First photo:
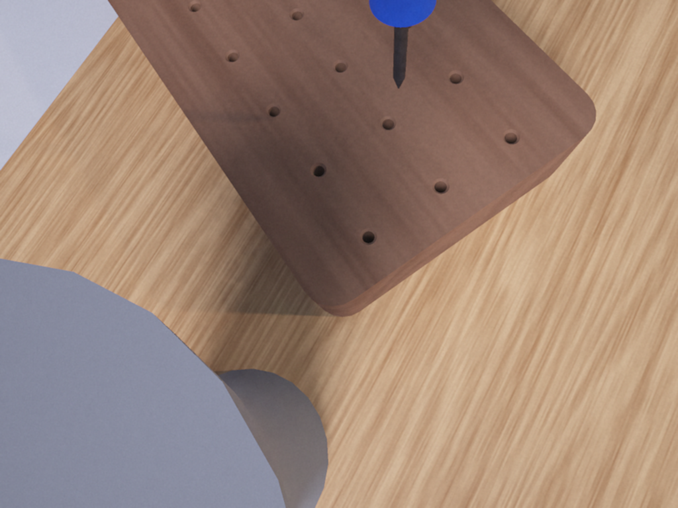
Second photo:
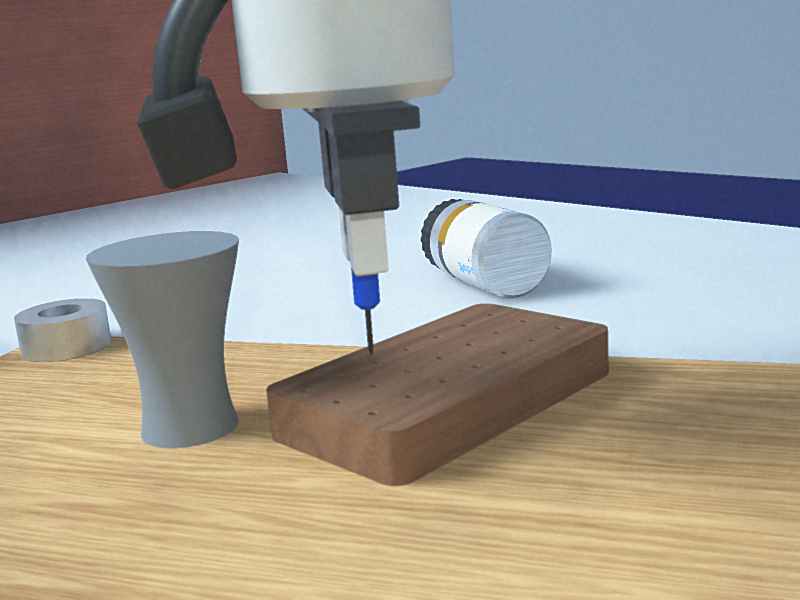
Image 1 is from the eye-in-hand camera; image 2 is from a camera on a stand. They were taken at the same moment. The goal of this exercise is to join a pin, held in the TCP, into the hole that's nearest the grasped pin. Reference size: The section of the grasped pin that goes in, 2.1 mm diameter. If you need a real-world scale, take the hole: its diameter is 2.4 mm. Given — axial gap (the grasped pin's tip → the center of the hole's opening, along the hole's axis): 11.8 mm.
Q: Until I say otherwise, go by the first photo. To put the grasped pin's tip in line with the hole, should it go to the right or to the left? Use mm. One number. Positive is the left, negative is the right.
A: +1.8

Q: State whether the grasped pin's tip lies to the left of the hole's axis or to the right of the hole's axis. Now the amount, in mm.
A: 1.8 mm right

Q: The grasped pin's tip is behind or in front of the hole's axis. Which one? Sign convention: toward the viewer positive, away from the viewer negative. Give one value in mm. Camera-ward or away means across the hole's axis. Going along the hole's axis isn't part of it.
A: +0.2

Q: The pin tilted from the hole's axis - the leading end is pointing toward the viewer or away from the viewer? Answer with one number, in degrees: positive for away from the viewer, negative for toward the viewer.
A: -1

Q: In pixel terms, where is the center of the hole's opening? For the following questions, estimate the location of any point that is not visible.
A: [388, 123]

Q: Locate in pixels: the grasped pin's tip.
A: [398, 88]

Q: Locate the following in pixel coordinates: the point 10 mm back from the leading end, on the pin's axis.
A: [400, 47]

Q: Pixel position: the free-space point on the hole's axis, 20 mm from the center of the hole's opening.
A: [388, 55]

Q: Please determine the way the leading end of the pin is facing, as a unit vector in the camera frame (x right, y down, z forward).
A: [0.09, 0.26, 0.96]

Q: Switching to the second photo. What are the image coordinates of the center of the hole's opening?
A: [374, 385]

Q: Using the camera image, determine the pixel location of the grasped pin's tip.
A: [371, 355]

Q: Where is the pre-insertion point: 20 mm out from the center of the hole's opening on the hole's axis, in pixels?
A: [369, 331]

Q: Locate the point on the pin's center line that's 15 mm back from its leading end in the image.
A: [368, 313]

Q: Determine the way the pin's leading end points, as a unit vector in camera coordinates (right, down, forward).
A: [0.07, 0.96, 0.27]

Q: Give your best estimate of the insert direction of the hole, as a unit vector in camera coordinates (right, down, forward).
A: [0.08, 0.96, 0.27]

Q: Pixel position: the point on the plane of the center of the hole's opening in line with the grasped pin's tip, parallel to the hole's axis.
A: [374, 387]

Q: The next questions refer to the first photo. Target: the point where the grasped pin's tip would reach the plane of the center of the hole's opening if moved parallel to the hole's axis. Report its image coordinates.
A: [396, 124]
